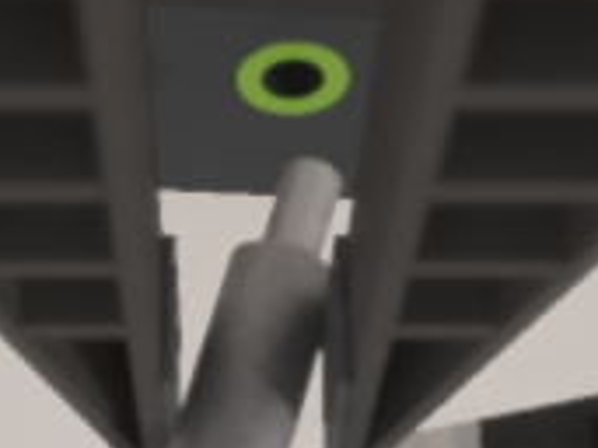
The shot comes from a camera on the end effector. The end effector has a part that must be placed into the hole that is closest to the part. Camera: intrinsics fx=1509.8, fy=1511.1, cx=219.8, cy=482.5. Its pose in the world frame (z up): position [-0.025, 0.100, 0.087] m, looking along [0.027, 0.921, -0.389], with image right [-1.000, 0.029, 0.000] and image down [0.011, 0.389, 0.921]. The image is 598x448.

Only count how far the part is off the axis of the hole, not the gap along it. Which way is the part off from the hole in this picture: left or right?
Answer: right
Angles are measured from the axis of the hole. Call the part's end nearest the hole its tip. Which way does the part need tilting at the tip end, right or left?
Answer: Left
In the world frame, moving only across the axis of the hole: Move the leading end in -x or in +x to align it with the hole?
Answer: +x
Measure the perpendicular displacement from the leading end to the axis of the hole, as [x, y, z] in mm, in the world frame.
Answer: [1.8, 0.5, 0.0]
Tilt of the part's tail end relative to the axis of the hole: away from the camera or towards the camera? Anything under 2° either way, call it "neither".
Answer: neither
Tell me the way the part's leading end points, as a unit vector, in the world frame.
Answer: [-0.28, -0.02, -0.96]
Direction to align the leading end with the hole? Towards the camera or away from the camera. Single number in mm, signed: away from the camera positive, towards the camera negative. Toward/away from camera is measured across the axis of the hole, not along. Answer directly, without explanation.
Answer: 0.4
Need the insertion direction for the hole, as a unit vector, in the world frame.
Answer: [0.00, 0.00, -1.00]
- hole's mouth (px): (292, 79)
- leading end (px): (315, 170)
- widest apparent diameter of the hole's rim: 65 px
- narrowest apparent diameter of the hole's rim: 41 px
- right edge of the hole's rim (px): (325, 77)
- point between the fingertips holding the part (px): (251, 397)
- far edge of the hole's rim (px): (293, 99)
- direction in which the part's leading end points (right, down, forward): [0.28, -0.89, 0.35]
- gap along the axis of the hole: 10.7 mm
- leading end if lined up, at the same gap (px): (295, 173)
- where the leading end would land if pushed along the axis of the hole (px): (312, 75)
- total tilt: 16.0°
